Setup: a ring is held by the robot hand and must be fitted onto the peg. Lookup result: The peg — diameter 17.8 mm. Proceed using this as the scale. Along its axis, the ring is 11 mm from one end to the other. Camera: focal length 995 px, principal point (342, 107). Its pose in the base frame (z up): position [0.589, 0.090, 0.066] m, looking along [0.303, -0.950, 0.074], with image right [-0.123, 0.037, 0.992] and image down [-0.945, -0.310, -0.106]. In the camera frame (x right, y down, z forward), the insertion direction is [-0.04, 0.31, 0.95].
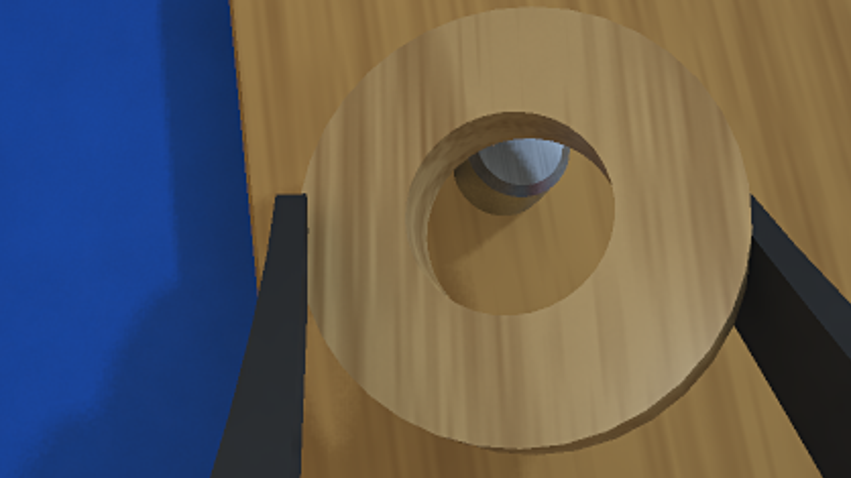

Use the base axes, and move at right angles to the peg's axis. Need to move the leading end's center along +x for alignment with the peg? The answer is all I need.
yes
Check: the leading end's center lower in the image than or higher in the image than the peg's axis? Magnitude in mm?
18 mm lower
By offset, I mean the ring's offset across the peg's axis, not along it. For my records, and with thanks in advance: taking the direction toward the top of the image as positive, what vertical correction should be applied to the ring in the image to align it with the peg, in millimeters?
+18 mm
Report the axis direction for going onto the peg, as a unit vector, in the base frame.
[0.00, -1.00, 0.00]
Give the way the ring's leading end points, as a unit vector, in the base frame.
[-0.13, -0.92, 0.37]
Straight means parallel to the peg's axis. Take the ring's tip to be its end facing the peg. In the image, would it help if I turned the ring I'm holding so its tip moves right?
No
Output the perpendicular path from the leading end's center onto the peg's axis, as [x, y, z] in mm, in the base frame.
[17.3, 0.0, 6.0]
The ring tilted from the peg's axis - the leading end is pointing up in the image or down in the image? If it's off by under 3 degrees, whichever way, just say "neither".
down
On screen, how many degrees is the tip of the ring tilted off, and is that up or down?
5°, down
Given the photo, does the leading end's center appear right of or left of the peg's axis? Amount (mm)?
4 mm left
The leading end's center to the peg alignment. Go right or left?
right
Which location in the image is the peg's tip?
(520, 143)
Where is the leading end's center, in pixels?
(522, 231)
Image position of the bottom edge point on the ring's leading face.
(531, 454)
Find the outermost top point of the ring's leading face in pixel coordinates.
(514, 41)
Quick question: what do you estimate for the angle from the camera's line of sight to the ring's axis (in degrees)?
19
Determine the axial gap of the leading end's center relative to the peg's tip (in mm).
15
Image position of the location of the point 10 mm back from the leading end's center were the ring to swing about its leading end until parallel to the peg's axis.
(537, 217)
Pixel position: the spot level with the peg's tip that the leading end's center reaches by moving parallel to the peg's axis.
(502, 248)
